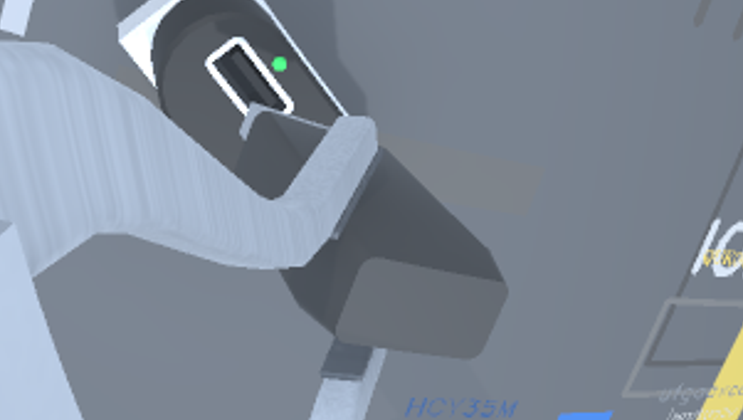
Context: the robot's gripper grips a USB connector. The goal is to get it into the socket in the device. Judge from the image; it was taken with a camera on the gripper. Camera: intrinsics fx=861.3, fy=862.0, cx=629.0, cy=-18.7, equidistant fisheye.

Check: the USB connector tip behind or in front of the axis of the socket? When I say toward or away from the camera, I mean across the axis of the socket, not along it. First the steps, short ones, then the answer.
Leading end at (285, 130), socket at (250, 85)
Gap along the axis ≈ 9.6 mm
Pushed straight in, it lands at (270, 103)
Its miss has a component of 25.2 px away from the viewer
Scale that way ≈ 6.63 px/mm
Offset = 25.2 / 6.63 = 3.8 mm
=> Behind
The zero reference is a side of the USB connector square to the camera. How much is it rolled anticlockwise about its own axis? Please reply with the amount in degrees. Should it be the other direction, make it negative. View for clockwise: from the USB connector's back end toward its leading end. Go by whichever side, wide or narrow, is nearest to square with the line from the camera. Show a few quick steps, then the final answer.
Across its leading end, its midline runs from (279, 145) to (291, 114)
Square to the camera, that would run from (271, 140) to (299, 120)
So it's rolled about 34° anticlockwise
=> +34
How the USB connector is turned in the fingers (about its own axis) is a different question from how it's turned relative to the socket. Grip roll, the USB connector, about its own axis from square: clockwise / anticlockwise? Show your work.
Across its leading end, its midline runs from (279, 145) to (291, 114)
Square in the fingers, that would run from (287, 145) to (283, 114)
So it's rolled about 29° clockwise
=> Clockwise
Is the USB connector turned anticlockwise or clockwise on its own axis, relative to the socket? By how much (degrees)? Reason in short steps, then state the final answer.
Across its leading end, its midline runs from (279, 145) to (291, 114)
Matched to the socket, that would run from (272, 140) to (298, 119)
So it's rolled about 31° anticlockwise
=> Anticlockwise, 31°
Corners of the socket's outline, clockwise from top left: (211, 62), (238, 42), (288, 106), (262, 127)
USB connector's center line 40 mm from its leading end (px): (403, 285)
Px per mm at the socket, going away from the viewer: 6.7
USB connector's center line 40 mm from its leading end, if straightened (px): (387, 299)
